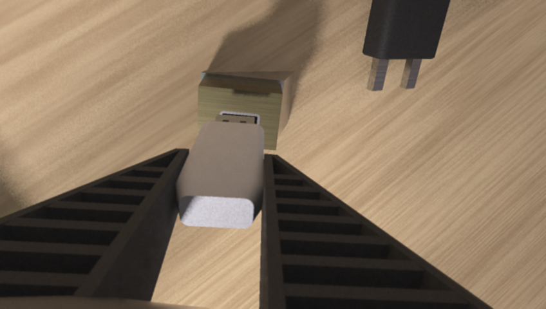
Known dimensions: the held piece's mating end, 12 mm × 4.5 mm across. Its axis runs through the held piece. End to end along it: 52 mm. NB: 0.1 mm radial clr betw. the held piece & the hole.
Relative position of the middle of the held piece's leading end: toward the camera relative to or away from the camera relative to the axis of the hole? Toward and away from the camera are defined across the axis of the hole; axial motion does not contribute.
toward
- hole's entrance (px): (239, 121)
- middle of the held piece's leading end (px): (235, 122)
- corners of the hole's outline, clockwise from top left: (222, 113), (257, 116), (256, 128), (221, 125)
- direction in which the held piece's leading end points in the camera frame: [-0.02, -0.41, 0.91]
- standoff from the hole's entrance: 10 mm
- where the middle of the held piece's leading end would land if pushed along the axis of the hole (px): (237, 112)
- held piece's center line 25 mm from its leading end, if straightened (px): (229, 155)
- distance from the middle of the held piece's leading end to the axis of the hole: 3 mm
